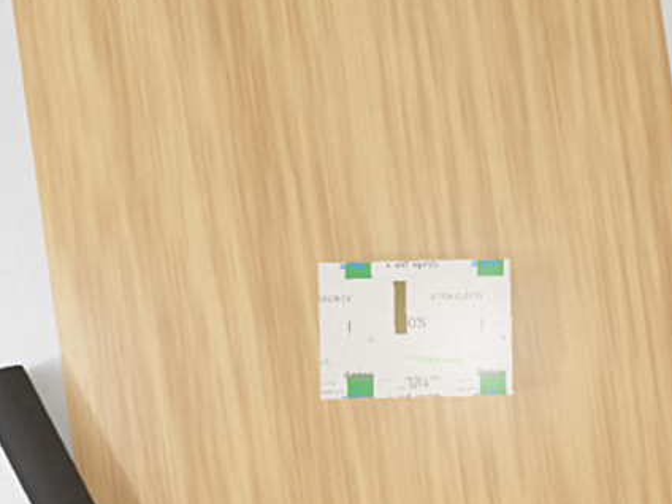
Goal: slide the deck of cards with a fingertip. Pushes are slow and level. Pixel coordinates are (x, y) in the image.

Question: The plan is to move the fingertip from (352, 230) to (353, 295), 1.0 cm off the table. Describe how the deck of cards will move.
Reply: It slides, and turns counterclockwise by about 15° (seen from above).

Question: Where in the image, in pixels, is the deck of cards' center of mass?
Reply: (417, 329)

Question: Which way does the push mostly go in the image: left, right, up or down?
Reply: down
